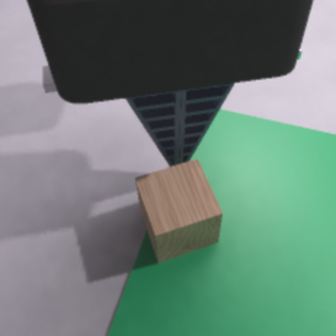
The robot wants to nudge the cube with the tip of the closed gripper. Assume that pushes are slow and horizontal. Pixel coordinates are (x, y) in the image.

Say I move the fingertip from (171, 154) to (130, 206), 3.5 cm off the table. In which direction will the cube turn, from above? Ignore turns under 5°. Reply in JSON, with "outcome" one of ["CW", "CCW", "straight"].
{"outcome": "CCW"}
